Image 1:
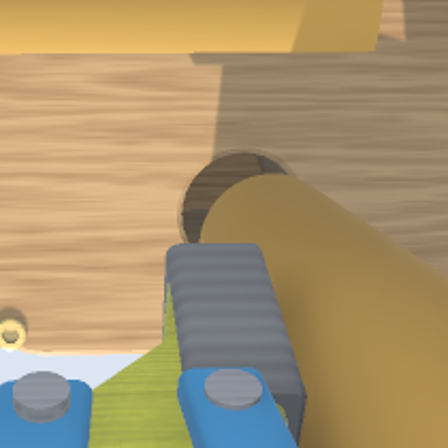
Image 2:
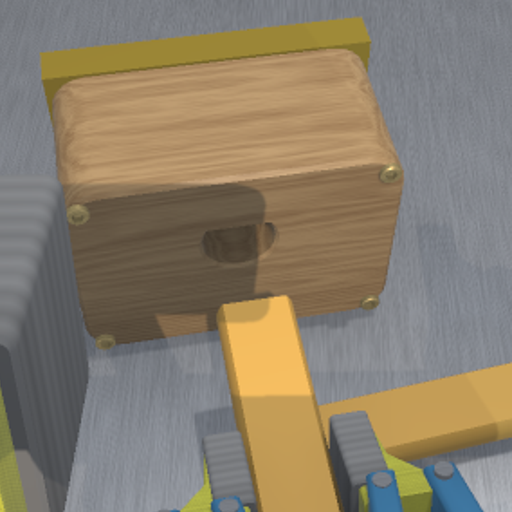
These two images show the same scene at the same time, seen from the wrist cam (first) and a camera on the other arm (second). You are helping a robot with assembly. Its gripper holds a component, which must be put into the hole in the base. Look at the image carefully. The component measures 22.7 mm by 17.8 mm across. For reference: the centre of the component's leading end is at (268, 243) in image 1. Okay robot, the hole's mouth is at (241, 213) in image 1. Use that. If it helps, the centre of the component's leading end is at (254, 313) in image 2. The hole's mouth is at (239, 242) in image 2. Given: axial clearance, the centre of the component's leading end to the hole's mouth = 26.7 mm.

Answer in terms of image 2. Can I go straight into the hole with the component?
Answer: Yes. It's lined up and straight, so guide it straight in.
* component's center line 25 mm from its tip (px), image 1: (304, 284)
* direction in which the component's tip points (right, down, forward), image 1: [-0.02, -0.32, 0.95]
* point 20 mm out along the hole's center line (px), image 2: (250, 294)
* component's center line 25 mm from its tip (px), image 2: (270, 386)
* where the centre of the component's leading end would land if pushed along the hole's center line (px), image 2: (239, 242)
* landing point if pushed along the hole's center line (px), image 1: (241, 213)
